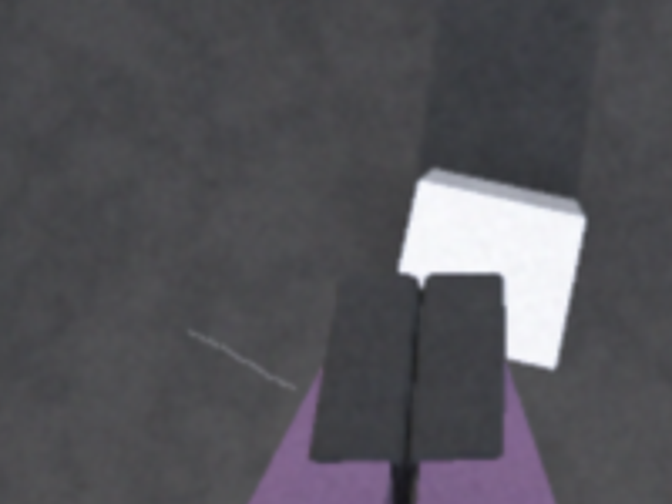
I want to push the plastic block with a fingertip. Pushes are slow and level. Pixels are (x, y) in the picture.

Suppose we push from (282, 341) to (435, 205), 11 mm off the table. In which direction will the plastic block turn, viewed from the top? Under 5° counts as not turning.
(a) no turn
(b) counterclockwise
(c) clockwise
c
